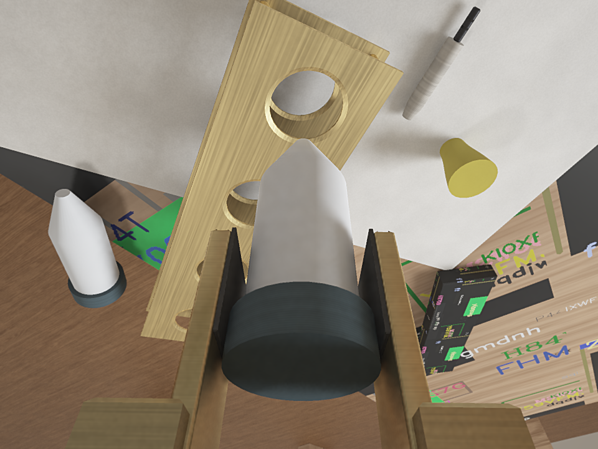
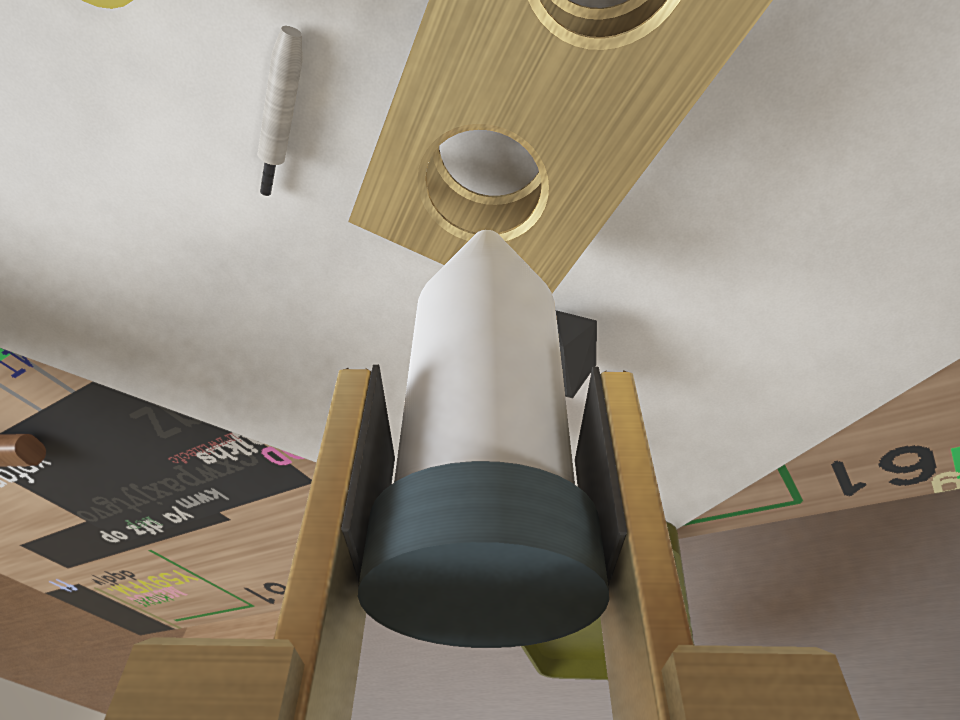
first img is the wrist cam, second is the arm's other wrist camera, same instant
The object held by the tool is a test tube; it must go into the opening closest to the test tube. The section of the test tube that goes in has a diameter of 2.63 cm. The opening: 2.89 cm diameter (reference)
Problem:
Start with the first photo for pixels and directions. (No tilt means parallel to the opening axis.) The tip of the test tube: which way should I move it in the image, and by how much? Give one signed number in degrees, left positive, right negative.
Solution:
6.1°

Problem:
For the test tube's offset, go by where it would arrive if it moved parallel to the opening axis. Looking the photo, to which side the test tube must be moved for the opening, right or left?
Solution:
Right

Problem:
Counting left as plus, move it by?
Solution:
-3.9 mm

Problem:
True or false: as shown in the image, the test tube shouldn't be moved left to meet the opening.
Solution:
True
